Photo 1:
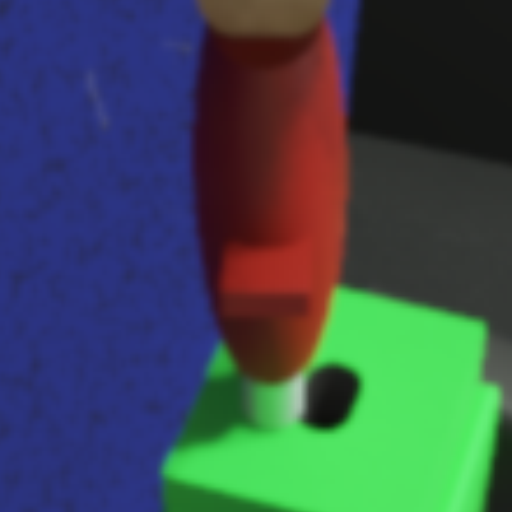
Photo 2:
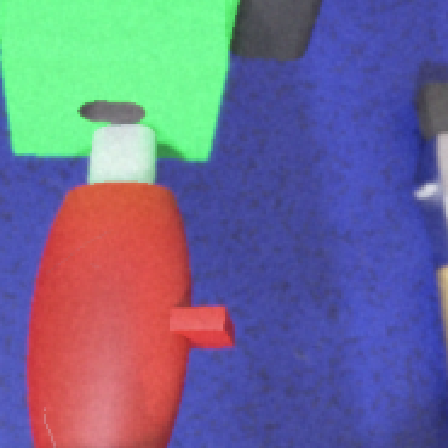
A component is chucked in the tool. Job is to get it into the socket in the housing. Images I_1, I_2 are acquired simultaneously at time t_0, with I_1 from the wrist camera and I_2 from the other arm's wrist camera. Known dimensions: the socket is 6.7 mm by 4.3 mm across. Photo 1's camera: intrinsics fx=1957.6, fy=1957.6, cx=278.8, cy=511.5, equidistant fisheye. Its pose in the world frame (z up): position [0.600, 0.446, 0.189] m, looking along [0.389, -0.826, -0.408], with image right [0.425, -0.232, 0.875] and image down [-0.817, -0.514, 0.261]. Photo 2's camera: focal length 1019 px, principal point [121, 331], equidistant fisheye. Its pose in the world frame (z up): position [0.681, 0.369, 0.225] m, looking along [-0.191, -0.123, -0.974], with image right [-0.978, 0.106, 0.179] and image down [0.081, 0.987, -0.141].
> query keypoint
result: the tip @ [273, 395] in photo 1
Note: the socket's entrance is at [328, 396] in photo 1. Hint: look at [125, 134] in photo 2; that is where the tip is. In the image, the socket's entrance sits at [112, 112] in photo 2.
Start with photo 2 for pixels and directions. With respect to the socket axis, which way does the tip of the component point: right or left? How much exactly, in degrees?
3° right
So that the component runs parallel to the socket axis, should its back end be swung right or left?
right
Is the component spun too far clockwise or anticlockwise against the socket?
anticlockwise
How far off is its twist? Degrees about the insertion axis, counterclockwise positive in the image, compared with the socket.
+17
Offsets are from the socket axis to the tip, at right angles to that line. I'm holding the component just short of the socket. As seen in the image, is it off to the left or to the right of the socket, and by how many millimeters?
To the right, 1 mm
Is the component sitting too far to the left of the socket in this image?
No
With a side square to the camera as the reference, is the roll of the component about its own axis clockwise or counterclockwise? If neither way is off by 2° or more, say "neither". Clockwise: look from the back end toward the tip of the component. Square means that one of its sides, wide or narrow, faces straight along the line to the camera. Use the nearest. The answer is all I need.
counterclockwise
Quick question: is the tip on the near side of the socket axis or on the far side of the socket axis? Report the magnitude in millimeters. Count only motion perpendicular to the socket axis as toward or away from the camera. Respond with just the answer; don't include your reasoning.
4 mm to the far side
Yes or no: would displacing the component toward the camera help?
Yes
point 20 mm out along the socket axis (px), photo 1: [334, 195]
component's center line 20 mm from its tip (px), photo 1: [269, 181]
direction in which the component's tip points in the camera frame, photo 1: [0.01, 0.63, 0.78]
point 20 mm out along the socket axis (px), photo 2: [105, 307]
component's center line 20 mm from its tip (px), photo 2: [109, 326]
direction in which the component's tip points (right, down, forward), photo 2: [0.08, -0.95, 0.30]
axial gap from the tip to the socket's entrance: 0 mm
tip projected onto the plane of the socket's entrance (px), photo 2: [125, 131]
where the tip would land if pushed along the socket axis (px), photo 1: [273, 398]
